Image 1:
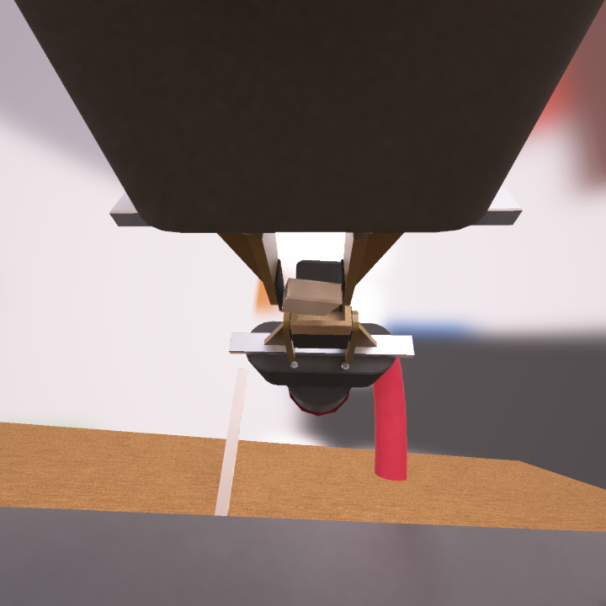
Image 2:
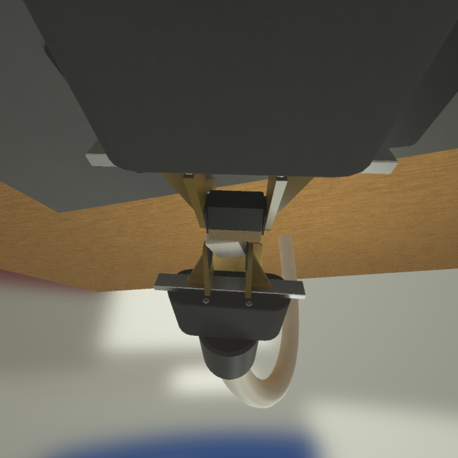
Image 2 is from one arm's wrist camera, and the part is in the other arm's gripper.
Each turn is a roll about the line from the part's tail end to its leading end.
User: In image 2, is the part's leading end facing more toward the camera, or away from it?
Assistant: Toward
